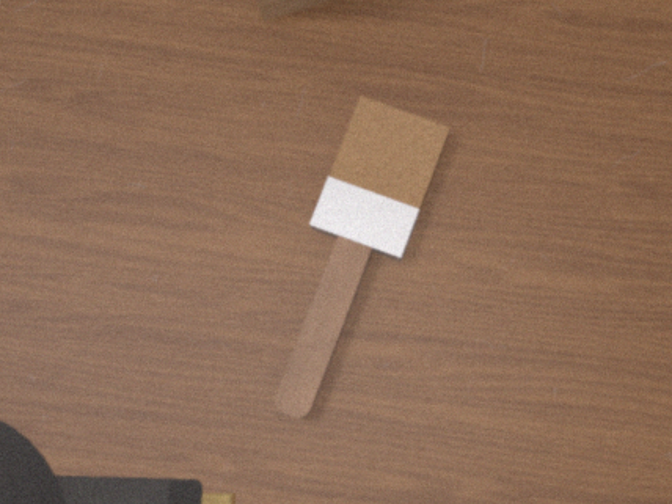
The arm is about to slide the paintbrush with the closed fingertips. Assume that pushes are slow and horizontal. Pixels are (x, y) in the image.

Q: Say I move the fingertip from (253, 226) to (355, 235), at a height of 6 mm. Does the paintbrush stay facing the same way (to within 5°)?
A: Yes.
